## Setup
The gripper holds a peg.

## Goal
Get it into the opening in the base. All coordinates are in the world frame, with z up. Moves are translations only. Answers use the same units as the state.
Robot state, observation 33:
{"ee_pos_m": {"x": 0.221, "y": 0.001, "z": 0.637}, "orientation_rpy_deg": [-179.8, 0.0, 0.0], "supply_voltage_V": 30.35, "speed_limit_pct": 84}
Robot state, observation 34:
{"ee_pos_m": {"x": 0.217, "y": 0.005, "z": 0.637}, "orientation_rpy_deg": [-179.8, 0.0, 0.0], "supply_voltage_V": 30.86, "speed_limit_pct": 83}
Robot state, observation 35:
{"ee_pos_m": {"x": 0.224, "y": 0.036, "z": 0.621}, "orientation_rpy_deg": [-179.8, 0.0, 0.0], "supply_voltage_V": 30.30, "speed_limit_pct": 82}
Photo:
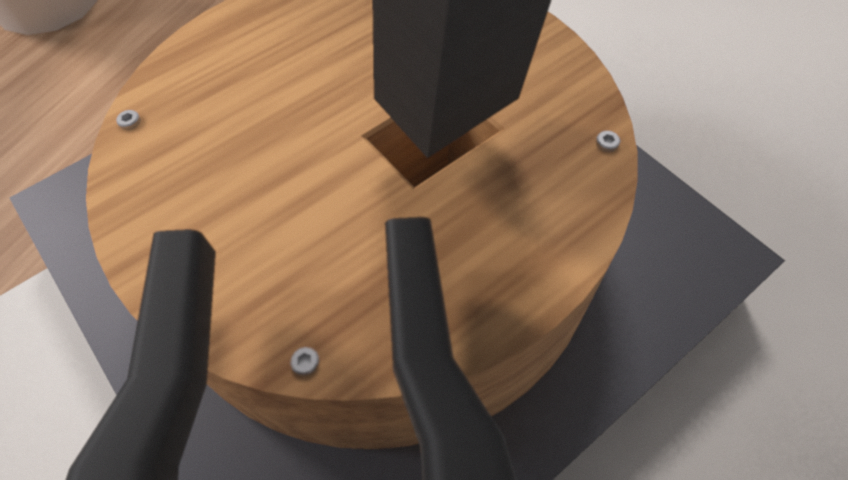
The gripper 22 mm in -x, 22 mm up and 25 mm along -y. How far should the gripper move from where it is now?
{"x": -0.022, "y": -0.025, "z": 0.022}
